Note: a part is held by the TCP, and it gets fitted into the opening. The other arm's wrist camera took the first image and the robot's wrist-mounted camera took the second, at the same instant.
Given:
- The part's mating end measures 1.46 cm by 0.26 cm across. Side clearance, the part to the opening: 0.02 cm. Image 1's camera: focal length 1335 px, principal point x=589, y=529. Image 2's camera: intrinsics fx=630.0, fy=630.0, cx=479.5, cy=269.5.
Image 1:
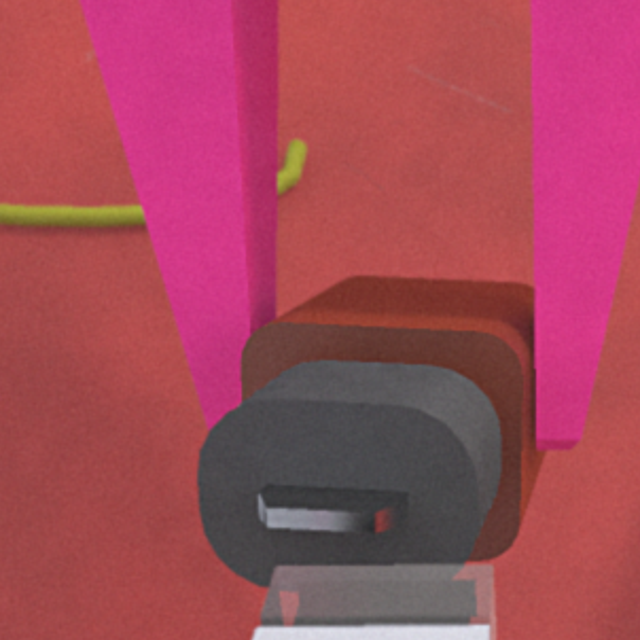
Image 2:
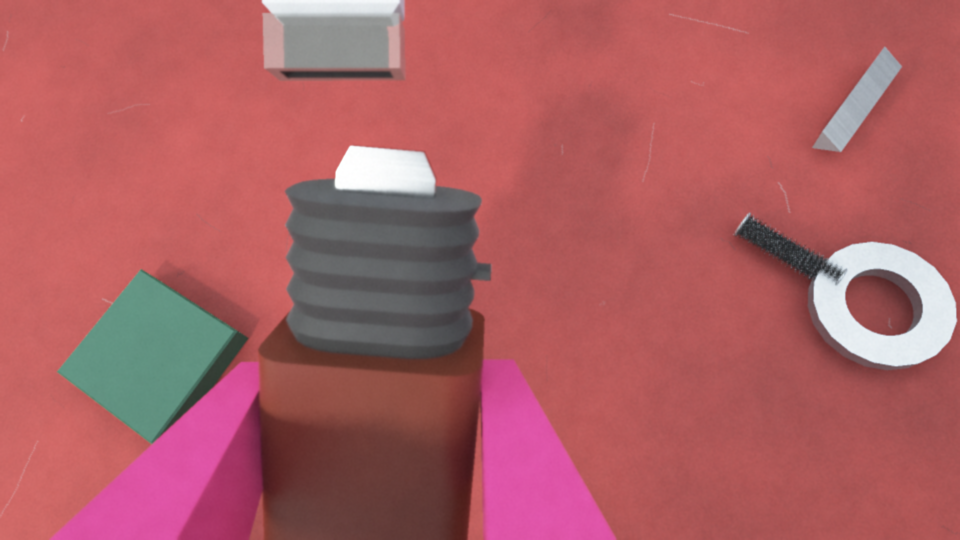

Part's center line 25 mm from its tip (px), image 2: x=382, y=307
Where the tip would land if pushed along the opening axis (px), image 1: x=303, y=586
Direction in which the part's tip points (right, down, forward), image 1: [-0.06, 0.31, -0.95]

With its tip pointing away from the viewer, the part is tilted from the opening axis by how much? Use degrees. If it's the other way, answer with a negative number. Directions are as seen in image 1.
-12.5

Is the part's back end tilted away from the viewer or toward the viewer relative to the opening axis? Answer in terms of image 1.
Away

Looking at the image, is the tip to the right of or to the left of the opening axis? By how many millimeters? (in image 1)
7.6 mm left
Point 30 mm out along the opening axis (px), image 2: x=341, y=275
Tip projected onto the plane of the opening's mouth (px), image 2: x=386, y=71
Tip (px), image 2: x=387, y=148
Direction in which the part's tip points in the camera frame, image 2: [0.08, -0.95, -0.30]

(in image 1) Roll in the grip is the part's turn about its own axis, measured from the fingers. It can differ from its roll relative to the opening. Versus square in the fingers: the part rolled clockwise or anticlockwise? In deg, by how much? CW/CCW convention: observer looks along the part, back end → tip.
2.1 degrees anticlockwise
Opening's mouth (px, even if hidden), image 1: x=387, y=599
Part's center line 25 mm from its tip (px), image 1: x=374, y=453
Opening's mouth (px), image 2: x=337, y=74
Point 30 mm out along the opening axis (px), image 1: x=416, y=441
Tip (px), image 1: x=321, y=520
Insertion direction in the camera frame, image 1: [0.02, 0.54, -0.84]

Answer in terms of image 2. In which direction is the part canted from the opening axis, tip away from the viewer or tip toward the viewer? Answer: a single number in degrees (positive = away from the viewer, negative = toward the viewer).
-14.7

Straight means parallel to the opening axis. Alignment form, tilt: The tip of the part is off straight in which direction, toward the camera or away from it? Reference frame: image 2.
The tip is off straight by 14.7° toward the camera.
